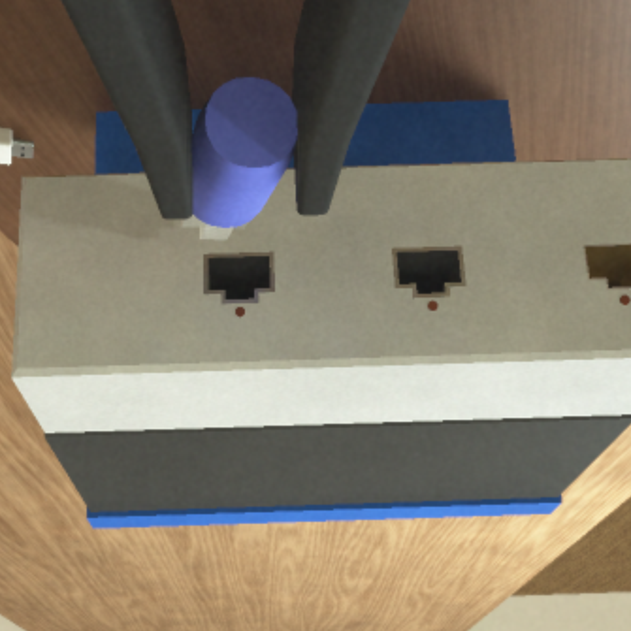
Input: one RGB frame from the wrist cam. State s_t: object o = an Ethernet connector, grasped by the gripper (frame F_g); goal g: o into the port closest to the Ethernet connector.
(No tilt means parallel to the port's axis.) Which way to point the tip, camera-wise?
Toward the camera.
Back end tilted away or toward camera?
toward
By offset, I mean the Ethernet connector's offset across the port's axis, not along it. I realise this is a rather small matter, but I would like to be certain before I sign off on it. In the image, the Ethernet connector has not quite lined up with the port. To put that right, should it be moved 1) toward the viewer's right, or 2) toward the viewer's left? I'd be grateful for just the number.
1
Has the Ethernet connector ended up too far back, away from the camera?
Yes
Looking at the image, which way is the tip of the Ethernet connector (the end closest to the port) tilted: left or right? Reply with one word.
left
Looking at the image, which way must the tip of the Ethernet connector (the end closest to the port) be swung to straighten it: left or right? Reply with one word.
right
